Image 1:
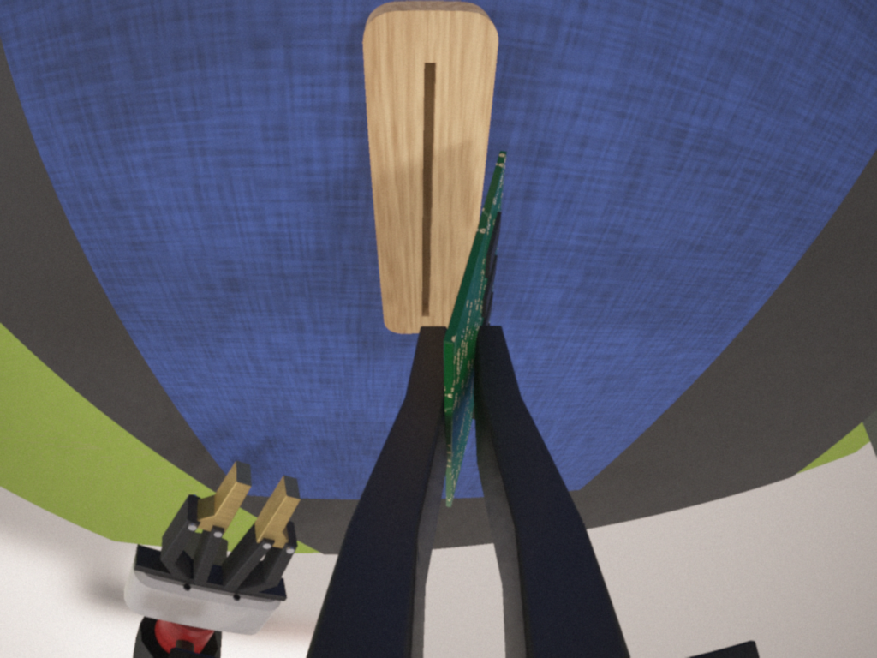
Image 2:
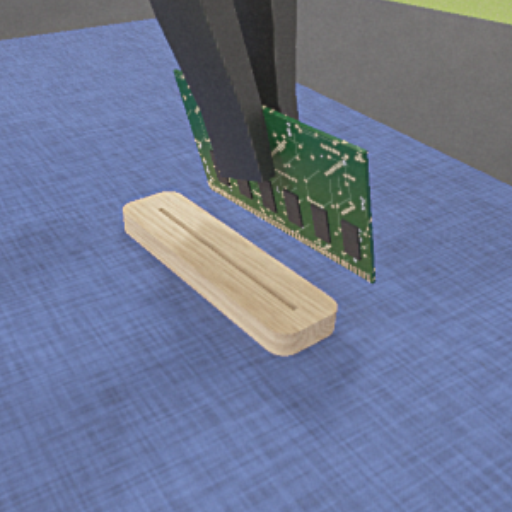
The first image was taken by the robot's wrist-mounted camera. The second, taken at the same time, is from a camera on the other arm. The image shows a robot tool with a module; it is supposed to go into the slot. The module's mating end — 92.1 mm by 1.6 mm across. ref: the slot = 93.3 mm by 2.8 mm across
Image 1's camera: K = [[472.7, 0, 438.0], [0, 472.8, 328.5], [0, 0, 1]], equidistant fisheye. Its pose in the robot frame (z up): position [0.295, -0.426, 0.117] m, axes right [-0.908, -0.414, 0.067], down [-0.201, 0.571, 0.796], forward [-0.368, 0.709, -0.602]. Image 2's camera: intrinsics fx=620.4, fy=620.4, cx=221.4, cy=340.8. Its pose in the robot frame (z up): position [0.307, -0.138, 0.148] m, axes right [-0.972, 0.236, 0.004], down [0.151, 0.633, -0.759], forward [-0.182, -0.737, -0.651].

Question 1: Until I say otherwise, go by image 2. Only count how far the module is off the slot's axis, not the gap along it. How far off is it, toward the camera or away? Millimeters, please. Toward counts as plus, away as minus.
+0.6 mm
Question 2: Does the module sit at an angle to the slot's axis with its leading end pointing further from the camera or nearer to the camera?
Further
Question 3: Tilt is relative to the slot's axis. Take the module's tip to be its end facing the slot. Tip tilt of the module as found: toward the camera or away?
As found, the tip is tilted 13° away from the camera.
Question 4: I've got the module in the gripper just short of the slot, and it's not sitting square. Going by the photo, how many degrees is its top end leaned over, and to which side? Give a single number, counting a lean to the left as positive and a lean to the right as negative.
13°
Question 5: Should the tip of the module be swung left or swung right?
It should be swung left.
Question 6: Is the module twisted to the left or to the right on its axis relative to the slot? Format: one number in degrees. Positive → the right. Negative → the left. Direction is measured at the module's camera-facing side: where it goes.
3
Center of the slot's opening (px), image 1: (427, 215)
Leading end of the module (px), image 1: (491, 282)
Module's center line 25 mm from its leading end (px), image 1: (475, 350)
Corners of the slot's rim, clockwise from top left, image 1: (424, 67), (436, 67), (429, 314), (421, 314)
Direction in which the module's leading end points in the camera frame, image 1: [0.24, -0.78, 0.58]
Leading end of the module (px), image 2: (284, 230)
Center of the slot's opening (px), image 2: (220, 253)
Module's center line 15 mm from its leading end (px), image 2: (277, 201)
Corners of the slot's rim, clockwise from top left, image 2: (158, 210), (163, 208), (296, 306), (291, 308)
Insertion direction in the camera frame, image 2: [0.00, 0.76, 0.65]
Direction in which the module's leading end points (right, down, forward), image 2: [0.23, 0.59, 0.77]
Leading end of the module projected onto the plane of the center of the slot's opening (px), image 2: (282, 256)
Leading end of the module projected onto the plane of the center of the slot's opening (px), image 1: (486, 255)
